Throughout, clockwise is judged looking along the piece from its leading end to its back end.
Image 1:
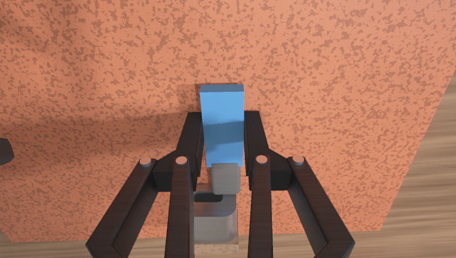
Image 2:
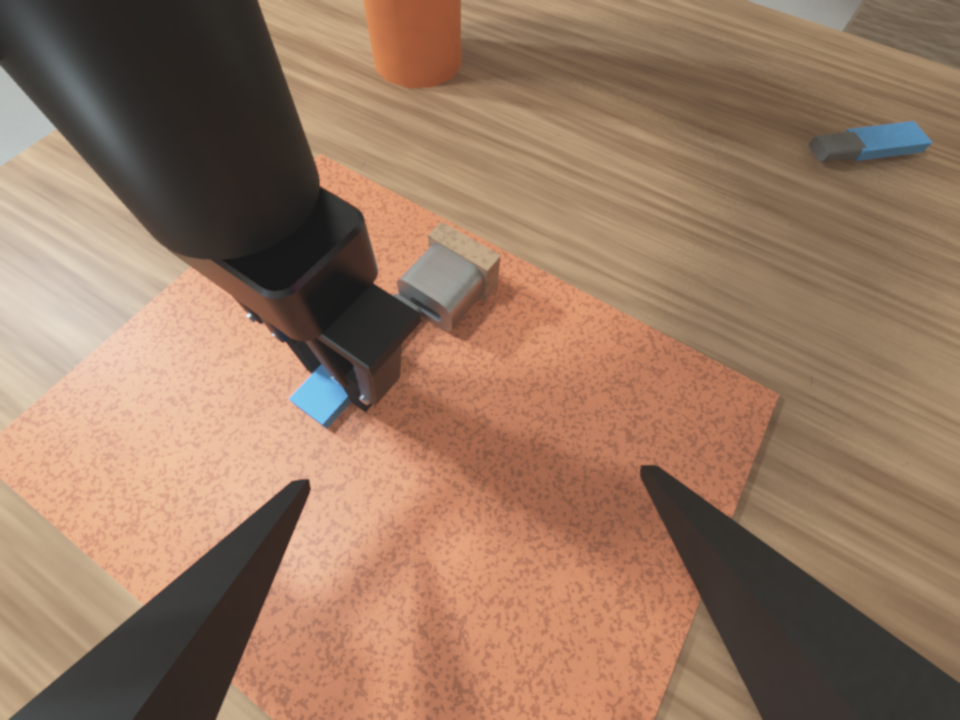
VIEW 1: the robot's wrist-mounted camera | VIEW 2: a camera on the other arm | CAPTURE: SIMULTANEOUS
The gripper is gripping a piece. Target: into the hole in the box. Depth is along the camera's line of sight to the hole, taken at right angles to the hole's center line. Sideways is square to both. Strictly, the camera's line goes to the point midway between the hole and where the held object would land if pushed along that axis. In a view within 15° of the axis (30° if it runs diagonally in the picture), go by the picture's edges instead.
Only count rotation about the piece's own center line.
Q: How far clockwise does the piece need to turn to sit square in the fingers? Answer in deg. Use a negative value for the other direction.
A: 0
